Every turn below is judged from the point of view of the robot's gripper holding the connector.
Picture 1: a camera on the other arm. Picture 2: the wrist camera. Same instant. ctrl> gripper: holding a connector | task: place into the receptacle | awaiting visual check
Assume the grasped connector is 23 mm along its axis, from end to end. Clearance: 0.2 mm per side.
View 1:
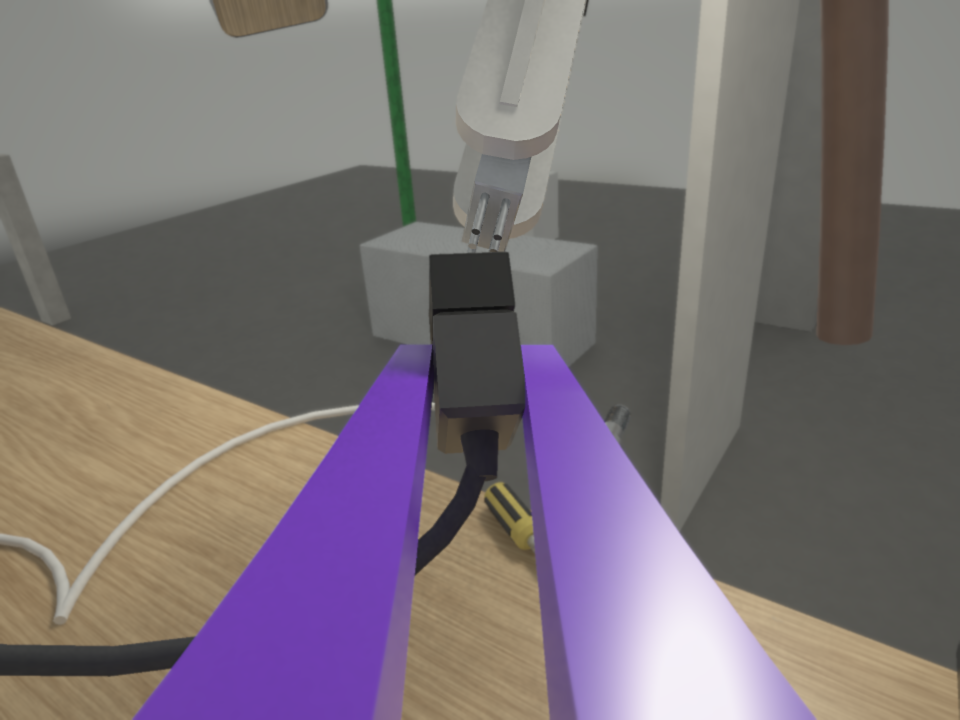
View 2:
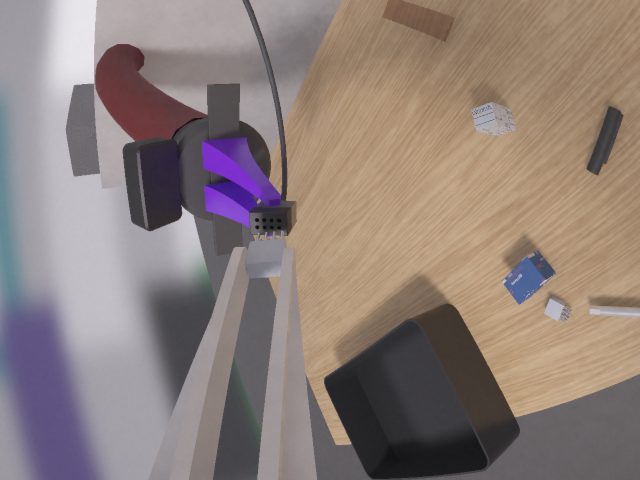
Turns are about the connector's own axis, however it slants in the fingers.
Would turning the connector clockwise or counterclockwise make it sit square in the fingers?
Clockwise
